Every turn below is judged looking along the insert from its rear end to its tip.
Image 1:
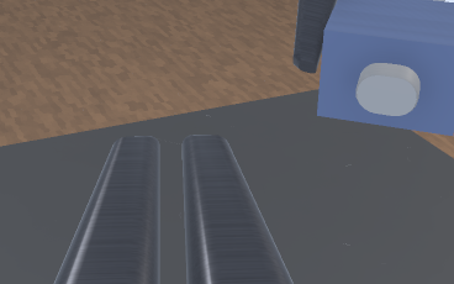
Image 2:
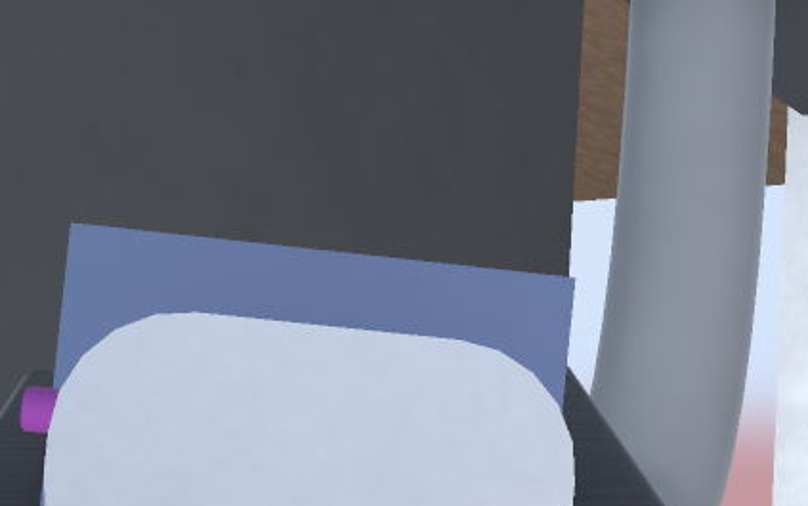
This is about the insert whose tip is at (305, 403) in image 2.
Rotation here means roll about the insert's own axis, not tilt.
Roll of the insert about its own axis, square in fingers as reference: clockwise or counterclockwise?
Clockwise
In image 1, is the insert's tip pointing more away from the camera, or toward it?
Toward
